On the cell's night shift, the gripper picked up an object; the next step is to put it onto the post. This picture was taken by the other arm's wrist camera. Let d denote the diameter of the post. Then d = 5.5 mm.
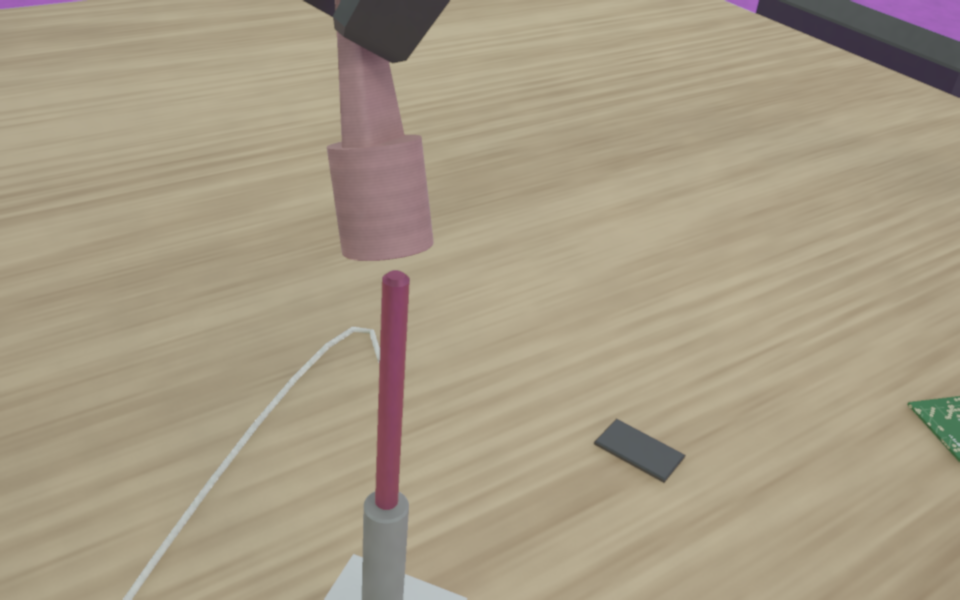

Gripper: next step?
Swing the object's rear end 9° to the right and 19° nearer to the camera, pivoting on its lower end. Move the object 1.7 mm to the right and 2.9 mm further from the camera. Then guide it straight on.
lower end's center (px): (388, 249)
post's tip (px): (396, 275)
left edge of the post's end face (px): (386, 274)
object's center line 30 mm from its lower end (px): (367, 87)
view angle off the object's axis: 77°
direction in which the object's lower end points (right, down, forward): [0.10, 0.95, 0.28]
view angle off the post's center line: 56°
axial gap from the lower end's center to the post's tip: 7.7 mm
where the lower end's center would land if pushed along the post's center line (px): (387, 283)
